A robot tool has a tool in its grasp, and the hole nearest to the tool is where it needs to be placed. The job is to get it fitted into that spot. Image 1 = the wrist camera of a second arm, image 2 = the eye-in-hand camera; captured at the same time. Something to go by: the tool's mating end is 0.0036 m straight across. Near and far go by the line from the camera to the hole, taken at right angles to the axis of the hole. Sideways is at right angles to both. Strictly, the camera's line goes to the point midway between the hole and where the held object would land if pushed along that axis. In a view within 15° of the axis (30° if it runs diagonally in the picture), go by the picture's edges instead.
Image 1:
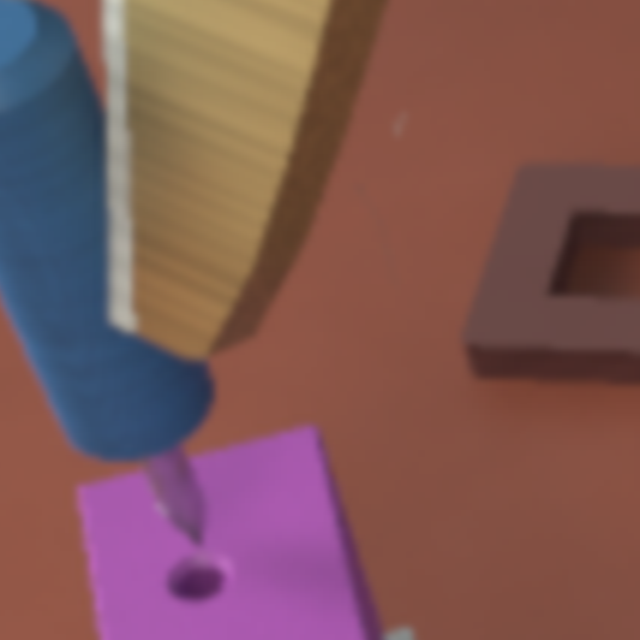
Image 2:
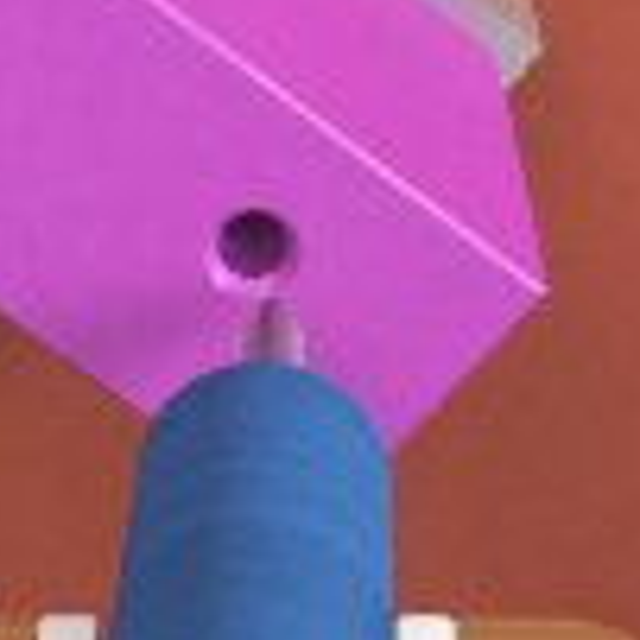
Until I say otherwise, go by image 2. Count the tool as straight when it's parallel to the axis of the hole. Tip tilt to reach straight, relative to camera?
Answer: 4° toward the camera.
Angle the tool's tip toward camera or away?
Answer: toward
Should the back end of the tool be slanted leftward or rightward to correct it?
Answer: It should be slanted rightward.
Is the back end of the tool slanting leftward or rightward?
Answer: It slants leftward.
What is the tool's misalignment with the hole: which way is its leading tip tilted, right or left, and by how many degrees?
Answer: Right, 2 degrees
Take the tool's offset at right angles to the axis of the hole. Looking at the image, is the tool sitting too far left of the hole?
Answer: No
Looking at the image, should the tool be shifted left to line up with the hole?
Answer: Yes
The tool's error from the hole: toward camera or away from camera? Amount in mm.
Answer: Away from camera, 2.0 mm.
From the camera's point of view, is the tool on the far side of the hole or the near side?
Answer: The far side
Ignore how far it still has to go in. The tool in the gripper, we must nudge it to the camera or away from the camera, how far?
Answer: To the camera, 2.0 mm.
